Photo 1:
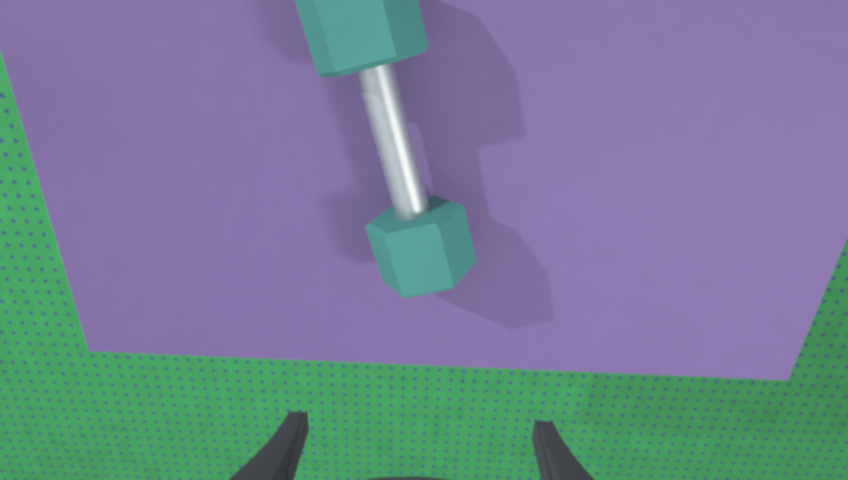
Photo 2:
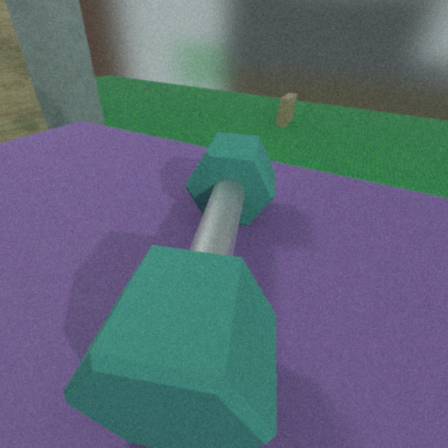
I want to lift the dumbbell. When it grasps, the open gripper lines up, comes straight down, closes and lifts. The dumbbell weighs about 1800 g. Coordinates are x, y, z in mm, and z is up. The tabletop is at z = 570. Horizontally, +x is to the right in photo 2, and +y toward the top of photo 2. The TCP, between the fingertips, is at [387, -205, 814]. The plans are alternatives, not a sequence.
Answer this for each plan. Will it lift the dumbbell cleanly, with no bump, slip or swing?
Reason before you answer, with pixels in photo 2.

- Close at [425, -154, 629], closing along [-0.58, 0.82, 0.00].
Open fingertips: [233, 129] and [284, 153]
Their height above the table: 59 mm
Way in: clear.
The fingers overlap it by 3 mm from their tips.
They meet a corner or a slope.
That's too steep for friction to hold.
Answer: No

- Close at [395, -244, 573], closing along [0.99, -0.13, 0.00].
Open fingertips: [169, 258] and [262, 269]
Their height above the table: 3 mm
Way in: clear.
The fingers overlap it by 39 mm from their tips.
Width at the pads: 22 mm
Once gripped, the pads press on it head-on.
Weight: about 1800 g
Center of mass: [217, 231], 1 mm horizontally from the middle of where it's gripped
The pads can hold that.
Answer: Yes
